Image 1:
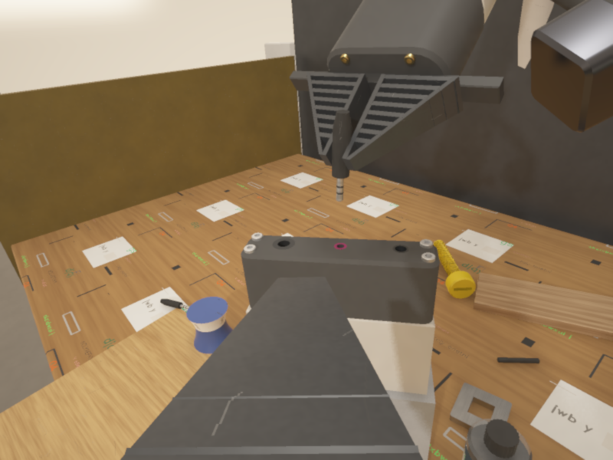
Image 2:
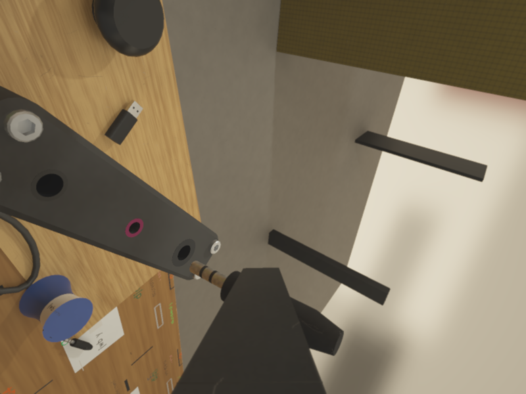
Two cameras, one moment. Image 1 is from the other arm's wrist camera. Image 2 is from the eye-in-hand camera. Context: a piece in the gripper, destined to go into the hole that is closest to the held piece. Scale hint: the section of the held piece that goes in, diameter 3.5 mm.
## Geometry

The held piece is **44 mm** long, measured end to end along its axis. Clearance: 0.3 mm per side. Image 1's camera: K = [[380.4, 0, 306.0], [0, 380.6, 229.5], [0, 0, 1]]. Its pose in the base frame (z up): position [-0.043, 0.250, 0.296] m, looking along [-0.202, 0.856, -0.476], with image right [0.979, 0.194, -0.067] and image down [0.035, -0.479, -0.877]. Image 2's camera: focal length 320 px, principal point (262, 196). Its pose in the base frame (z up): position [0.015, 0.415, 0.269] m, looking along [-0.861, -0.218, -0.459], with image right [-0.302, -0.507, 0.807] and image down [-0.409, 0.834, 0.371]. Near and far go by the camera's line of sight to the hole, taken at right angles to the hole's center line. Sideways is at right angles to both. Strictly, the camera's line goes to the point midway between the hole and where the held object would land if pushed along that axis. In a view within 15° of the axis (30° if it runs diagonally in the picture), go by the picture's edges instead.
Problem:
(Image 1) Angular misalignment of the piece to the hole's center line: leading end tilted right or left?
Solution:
left
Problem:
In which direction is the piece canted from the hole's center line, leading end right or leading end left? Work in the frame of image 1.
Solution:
left
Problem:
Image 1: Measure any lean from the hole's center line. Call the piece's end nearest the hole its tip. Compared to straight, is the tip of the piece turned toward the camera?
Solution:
No
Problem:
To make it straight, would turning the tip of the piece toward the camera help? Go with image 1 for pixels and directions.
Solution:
Yes
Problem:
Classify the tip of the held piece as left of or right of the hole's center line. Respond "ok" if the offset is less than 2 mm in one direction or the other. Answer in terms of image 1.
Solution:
ok
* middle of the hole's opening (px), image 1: (340, 246)
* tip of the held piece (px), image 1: (339, 200)
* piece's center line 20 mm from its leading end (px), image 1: (341, 163)
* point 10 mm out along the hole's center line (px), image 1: (339, 229)
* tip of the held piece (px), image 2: (192, 265)
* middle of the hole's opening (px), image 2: (134, 227)
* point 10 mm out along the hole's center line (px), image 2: (154, 241)
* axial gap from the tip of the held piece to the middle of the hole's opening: 26.5 mm
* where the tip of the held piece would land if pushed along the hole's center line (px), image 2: (134, 227)
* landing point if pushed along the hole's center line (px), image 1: (340, 246)
